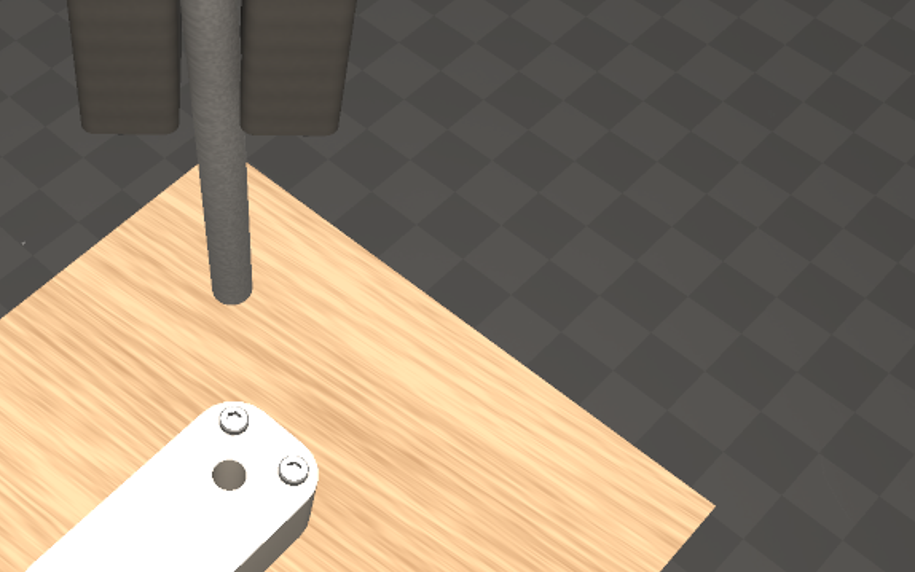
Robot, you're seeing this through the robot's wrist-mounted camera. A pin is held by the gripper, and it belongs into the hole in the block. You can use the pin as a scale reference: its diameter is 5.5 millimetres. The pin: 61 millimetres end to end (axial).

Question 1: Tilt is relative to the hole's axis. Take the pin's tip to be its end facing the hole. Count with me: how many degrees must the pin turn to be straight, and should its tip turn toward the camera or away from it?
4 degrees, toward the camera.
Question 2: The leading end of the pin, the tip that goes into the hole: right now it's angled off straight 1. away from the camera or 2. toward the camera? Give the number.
1
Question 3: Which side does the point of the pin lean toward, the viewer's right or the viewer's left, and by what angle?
The viewer's right, 4°
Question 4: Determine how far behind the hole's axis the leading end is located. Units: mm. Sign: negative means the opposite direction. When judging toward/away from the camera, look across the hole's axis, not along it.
1.5
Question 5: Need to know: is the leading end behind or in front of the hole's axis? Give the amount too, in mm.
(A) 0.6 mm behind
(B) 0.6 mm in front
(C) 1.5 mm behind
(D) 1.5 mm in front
C
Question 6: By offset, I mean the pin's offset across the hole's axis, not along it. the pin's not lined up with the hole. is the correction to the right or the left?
to the right
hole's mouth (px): (229, 475)
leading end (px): (232, 287)
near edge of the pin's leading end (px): (231, 305)
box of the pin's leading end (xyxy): [212, 270, 252, 305]
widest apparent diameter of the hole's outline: 35 px
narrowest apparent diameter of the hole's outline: 31 px
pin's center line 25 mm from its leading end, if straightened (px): (238, 160)
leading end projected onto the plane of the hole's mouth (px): (223, 467)
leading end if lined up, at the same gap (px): (239, 297)
